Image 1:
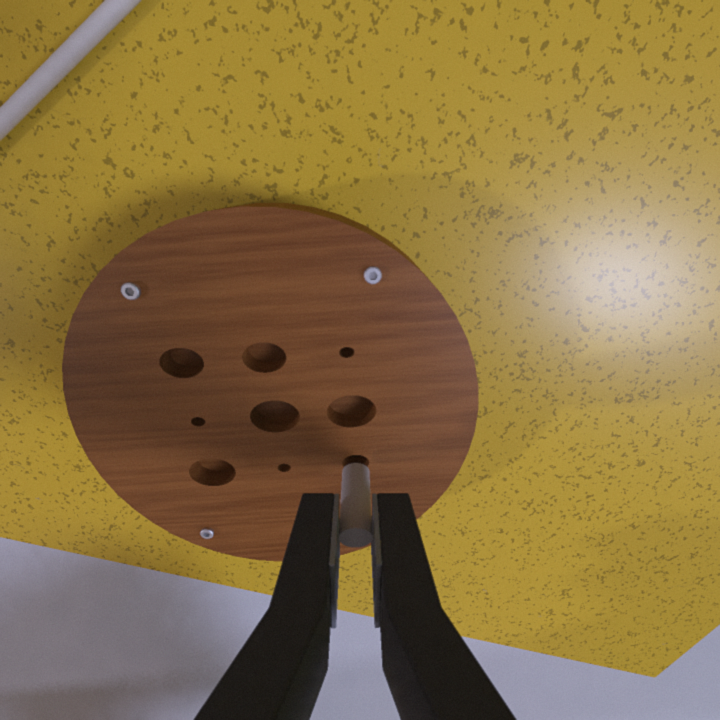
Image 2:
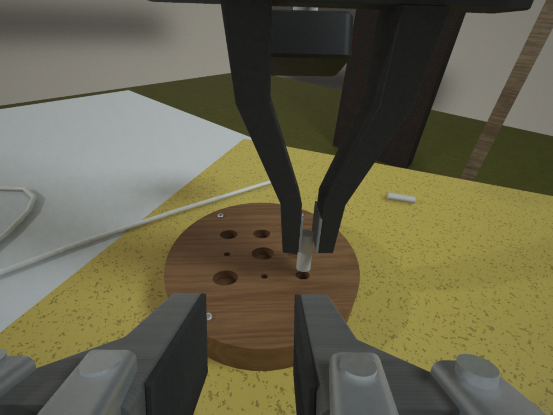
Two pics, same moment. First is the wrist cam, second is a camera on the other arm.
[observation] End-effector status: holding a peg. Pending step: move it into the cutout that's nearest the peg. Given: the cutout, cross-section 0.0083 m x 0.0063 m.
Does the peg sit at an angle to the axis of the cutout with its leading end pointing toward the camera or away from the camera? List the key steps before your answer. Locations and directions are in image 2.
If it were straight, the peg would be seen about 43° from end-on
It's seen about 47° from end-on
Its rear end leans 47 - 43 = 4° away from the camera, so its leading end points toward the camera
Answer: toward
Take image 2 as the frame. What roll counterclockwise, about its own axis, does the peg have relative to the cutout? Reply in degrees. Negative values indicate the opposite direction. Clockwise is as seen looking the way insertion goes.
-4
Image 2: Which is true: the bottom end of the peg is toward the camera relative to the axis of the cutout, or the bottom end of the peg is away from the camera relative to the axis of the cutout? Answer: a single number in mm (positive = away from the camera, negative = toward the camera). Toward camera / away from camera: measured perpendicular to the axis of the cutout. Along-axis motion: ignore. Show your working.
Image 2: leading end at (303, 268), cutout at (302, 275)
Image 1: leading end at (355, 471), cutout at (355, 463)
Let g be the gap along the axis, d the offset away from image 2's camera, and s the offset to the right in image 2
s ≈ -0.2 mm
In image 2 it looks 3.9 mm out along the axis: 0.67 g + 0.74 d = 3.9
In image 1 it looks 2.4 mm out along the axis: 0.64 g - 0.75 d + 0.18 s = 2.4
Solving: g = 4.8 mm, d = 0.9 mm
Answer: 0.9
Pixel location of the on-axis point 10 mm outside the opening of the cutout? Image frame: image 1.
(356, 486)
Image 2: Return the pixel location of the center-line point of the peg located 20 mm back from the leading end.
(306, 239)
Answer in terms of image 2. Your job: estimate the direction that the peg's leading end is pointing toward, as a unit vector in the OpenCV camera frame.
[-0.03, 0.85, 0.52]
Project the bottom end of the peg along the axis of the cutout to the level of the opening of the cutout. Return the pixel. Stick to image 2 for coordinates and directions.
(302, 273)
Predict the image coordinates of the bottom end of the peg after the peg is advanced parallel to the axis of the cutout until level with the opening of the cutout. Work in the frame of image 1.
(355, 460)
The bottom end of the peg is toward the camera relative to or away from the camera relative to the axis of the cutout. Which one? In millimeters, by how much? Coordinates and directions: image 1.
toward, 0.9 mm
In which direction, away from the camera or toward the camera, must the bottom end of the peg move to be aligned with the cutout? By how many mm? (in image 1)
away, 0.9 mm
